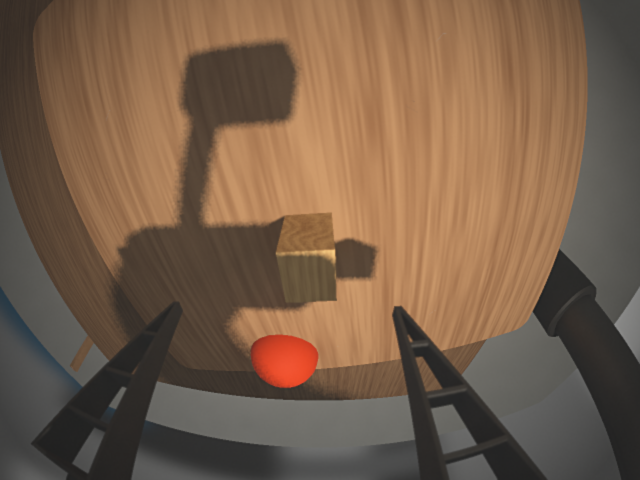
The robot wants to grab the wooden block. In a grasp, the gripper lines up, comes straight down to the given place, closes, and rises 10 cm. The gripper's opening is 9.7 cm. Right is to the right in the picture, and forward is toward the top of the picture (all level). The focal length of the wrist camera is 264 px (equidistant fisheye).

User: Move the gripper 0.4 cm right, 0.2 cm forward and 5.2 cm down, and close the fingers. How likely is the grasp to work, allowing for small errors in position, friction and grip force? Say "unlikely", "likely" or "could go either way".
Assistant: likely

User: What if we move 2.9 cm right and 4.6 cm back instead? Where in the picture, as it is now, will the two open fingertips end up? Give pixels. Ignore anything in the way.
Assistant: [255, 364] and [424, 360]

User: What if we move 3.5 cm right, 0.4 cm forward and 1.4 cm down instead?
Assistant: [254, 283] and [454, 279]

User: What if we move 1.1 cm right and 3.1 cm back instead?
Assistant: [218, 347] and [401, 349]

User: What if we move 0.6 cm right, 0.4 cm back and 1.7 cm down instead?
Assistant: [205, 288] and [395, 290]
